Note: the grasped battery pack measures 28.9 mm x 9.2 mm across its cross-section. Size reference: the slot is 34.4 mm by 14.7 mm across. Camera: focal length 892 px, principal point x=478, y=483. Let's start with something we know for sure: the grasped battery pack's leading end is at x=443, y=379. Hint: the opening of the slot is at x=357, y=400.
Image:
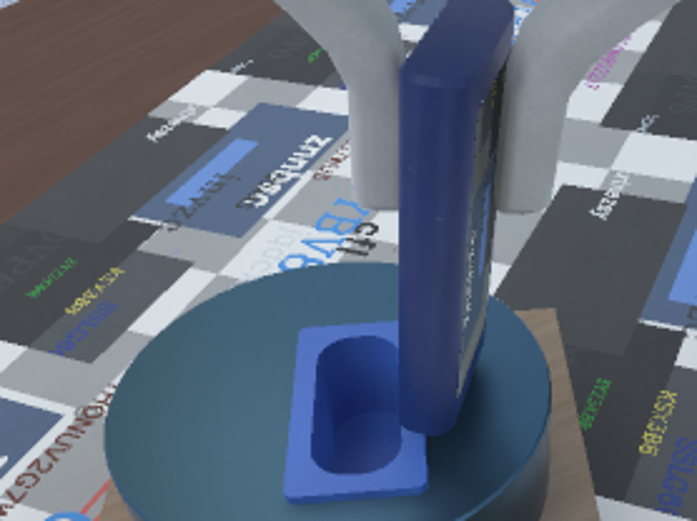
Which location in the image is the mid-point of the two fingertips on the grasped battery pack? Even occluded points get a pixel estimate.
x=450, y=197

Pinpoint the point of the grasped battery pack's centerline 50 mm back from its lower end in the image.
x=459, y=81

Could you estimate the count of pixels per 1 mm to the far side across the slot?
4.0

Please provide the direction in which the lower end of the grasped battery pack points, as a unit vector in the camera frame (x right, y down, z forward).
[-0.07, 0.67, 0.74]

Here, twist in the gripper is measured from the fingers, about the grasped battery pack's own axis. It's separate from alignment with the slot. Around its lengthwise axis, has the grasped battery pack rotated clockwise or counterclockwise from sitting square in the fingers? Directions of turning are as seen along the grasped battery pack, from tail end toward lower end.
Clockwise

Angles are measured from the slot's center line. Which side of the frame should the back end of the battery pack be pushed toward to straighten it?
Left

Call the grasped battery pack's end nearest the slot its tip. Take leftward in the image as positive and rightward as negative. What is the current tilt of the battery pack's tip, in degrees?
6°

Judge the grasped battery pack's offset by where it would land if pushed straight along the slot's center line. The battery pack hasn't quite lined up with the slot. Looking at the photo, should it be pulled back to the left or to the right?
It should be pulled back to the left.

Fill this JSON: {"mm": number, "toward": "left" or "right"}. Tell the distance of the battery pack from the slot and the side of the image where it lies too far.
{"mm": 14.8, "toward": "right"}

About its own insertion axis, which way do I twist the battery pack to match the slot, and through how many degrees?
Counterclockwise, through 17 degrees.

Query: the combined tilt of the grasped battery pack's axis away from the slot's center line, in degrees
6°
